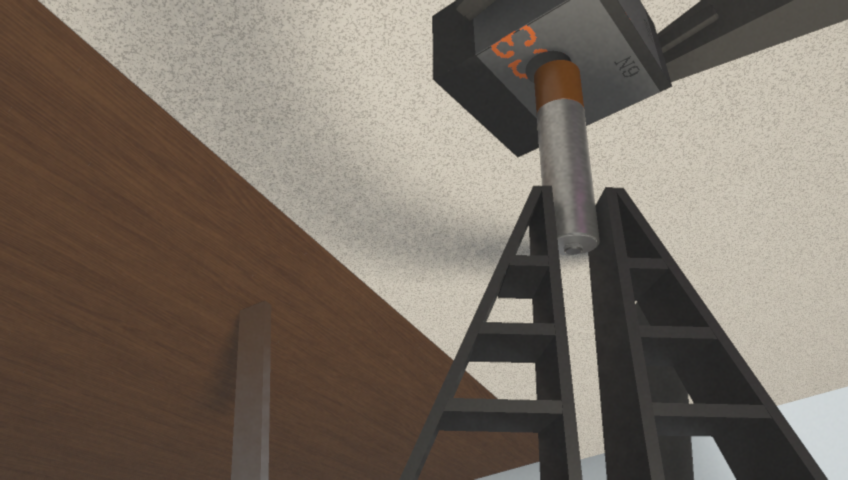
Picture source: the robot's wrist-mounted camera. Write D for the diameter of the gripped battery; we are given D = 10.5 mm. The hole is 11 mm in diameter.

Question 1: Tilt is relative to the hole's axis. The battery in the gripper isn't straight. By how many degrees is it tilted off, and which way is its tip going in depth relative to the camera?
4.6°, tip toward the camera
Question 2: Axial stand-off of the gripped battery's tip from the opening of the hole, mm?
3.7 mm
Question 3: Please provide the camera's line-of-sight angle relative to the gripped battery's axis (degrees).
49.9
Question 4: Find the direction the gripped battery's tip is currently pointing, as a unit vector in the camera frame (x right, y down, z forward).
[0.02, -0.90, 0.44]
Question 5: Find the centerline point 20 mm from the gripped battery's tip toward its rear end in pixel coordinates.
(563, 146)
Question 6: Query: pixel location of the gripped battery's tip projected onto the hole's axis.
(550, 79)
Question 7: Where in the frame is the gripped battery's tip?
(556, 74)
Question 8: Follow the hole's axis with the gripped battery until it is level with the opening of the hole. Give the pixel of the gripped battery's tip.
(554, 63)
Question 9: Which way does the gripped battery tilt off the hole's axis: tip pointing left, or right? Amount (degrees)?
2.7 degrees right
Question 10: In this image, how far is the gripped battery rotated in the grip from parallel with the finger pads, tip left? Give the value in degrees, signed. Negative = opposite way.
0.0
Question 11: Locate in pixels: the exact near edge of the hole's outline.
(545, 51)
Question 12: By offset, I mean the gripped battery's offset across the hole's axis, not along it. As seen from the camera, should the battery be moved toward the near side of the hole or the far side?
far
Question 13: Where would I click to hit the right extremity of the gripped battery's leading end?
(578, 70)
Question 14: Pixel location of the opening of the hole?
(548, 68)
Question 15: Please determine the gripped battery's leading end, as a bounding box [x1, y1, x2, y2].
[534, 59, 578, 88]
